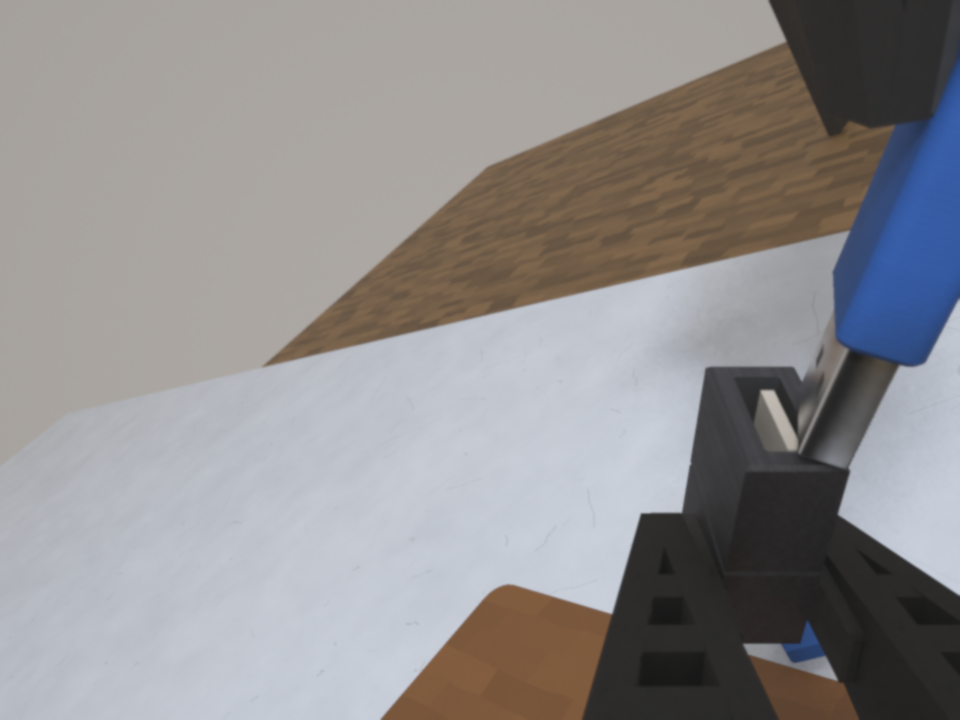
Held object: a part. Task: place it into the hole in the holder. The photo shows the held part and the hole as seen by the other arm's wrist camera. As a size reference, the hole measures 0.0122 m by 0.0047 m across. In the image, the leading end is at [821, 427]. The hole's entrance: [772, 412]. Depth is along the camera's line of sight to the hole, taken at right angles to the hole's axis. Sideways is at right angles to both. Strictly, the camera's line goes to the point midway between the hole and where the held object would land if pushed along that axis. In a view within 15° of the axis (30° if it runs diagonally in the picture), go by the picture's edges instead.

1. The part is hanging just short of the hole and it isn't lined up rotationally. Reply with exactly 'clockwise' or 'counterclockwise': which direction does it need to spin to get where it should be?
counterclockwise

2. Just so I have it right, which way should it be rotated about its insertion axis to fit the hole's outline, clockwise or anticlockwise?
Anticlockwise

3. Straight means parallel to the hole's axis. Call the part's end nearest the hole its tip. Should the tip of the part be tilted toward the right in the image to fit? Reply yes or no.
yes

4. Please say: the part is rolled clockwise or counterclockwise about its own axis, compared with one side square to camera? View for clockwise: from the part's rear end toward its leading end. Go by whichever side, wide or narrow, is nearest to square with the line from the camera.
counterclockwise

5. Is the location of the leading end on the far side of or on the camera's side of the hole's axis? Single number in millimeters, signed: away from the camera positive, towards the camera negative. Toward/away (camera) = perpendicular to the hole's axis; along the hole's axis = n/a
-1.7

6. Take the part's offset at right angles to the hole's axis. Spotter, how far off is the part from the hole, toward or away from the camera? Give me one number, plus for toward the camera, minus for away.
+1.7 mm
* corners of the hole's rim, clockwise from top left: [733, 377], [779, 377], [816, 451], [765, 451]
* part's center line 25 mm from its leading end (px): [939, 176]
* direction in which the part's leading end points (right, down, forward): [-0.17, 0.83, 0.54]
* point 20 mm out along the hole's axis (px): [814, 221]
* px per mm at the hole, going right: 10.8

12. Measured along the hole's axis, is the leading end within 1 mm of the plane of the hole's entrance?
yes
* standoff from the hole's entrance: 0.7 mm
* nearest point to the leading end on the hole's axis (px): [774, 406]
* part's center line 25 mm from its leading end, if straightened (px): [887, 172]
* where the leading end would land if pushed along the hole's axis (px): [820, 433]
